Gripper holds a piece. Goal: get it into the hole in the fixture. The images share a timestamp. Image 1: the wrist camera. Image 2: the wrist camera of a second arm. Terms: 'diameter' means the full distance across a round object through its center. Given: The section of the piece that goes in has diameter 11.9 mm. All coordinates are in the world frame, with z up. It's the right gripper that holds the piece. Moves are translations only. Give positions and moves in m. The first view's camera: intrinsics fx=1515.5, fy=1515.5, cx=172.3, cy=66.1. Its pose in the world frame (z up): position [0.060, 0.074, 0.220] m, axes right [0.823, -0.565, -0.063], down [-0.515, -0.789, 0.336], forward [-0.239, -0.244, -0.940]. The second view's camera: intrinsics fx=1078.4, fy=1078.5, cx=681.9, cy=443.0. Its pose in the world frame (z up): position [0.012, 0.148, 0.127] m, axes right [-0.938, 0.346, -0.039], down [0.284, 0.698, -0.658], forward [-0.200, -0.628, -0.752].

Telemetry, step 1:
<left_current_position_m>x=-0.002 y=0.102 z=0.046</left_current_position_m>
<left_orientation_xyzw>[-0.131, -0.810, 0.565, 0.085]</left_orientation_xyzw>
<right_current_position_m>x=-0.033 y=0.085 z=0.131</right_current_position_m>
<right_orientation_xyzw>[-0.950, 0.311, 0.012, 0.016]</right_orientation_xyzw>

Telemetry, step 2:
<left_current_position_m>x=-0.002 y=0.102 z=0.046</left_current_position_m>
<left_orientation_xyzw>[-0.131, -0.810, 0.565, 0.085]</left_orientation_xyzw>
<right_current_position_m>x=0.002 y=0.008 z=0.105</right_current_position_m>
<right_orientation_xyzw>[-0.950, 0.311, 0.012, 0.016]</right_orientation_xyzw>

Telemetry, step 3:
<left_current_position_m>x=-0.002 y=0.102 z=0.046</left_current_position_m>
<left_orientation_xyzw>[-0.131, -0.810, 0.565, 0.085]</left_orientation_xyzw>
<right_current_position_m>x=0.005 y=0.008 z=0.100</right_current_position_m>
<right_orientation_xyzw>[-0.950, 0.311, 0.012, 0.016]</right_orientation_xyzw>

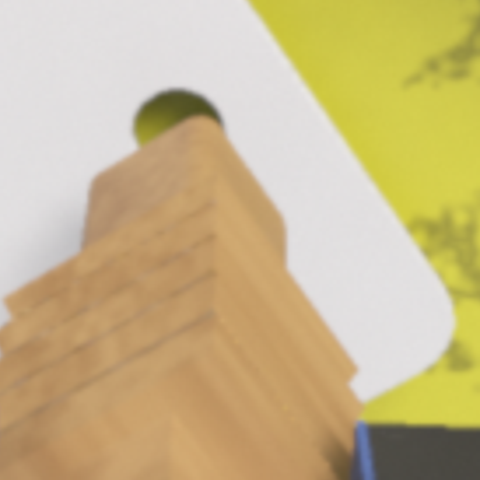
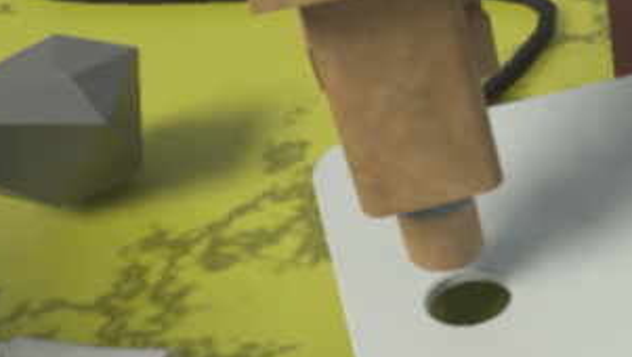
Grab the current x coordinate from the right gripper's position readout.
0.005 m
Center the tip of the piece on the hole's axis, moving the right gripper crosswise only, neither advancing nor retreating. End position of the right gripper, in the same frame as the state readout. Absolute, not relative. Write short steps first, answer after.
Now at x=0.005 y=0.008 z=0.100
Move by x=-0.001 y=0.002 z=0.000
x: 0.005 - 0.001 = 0.004
y: 0.008 + 0.002 = 0.010
z: 0.100 + 0.000 = 0.100
Final answer: x=0.004 y=0.010 z=0.100
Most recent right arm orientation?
[-0.950, 0.311, 0.012, 0.016]
